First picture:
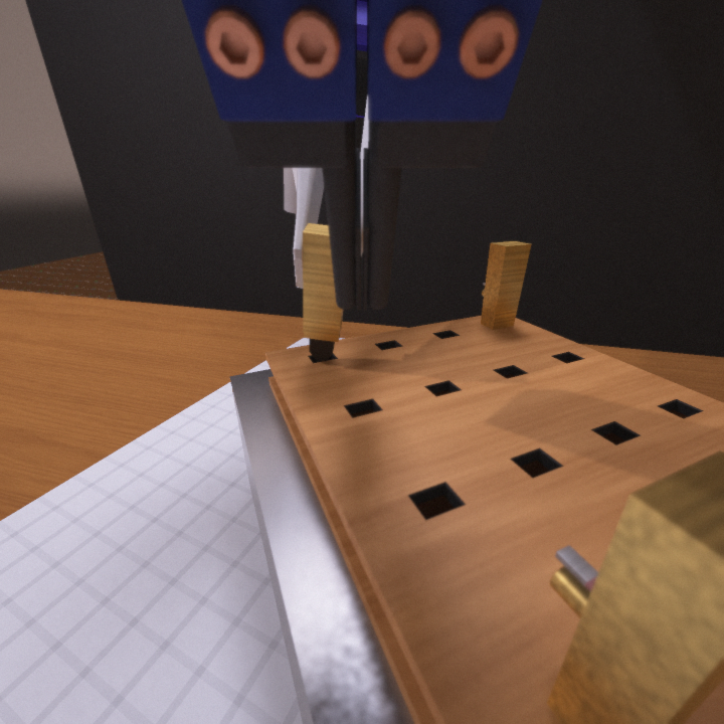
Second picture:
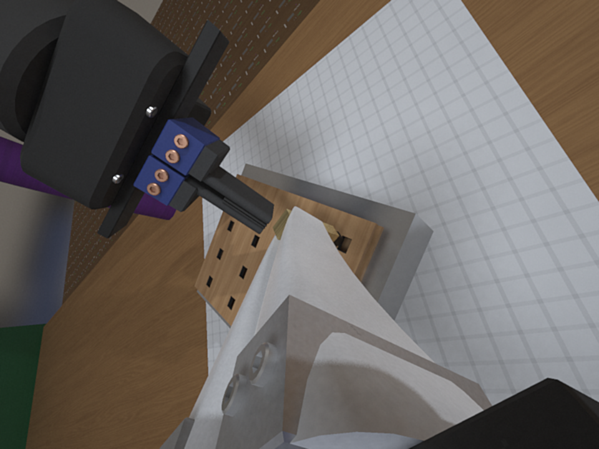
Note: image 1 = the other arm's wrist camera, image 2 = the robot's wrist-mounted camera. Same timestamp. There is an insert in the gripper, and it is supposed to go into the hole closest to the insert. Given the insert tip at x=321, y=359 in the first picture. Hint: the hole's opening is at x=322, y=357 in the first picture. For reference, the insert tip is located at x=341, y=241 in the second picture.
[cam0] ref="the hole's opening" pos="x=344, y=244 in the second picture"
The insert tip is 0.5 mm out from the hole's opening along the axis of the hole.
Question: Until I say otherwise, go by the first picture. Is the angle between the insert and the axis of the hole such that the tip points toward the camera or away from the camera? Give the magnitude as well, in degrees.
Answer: 11° away
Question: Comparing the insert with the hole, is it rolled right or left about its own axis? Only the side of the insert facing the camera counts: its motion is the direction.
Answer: left
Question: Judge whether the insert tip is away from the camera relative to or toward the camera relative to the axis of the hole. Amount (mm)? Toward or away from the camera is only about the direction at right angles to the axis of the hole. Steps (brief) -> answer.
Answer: The first picture: tip at x=321, y=359, hole at x=322, y=357
The second picture: tip at x=341, y=241, hole at x=344, y=244
Let g be the gap along the axis, d the offset away from the first picture's camera, and s the offset to the right in the first picture
s ≈ -0.5 mm
In the first picture it looks -0.6 mm out along the axis: 0.9 g + 0.43 d = -0.6
In the second picture it looks 2.1 mm out along the axis: 0.46 g - 0.8 d + 0.38 s = 2.1
Solving: g = 0.5 mm, d = -2.5 mm
Answer: 2.5 mm toward
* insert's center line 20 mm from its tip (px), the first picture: x=324, y=309
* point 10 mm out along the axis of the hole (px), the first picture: x=321, y=331
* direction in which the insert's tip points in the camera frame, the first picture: [-0.11, 0.80, 0.59]
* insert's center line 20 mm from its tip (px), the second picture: x=318, y=234
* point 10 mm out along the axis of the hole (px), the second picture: x=336, y=242
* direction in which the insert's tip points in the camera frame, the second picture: [0.74, 0.22, 0.63]
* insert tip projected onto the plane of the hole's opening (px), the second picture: x=341, y=241
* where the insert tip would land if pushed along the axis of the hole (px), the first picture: x=321, y=360
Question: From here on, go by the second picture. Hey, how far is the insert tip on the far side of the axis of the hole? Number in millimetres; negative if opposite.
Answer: 2.1
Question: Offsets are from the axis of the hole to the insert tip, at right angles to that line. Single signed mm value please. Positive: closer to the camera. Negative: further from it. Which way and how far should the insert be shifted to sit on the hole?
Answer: 2.1
